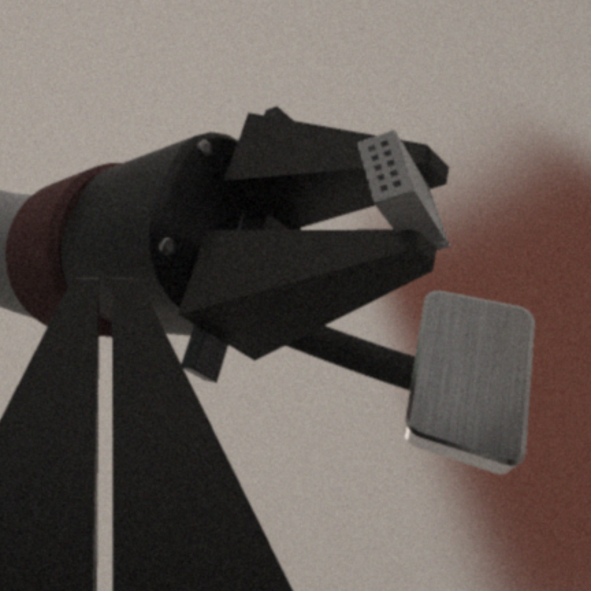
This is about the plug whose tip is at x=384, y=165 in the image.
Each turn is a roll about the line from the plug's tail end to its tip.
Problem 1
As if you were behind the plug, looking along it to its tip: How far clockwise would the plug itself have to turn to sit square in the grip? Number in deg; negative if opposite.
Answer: -21
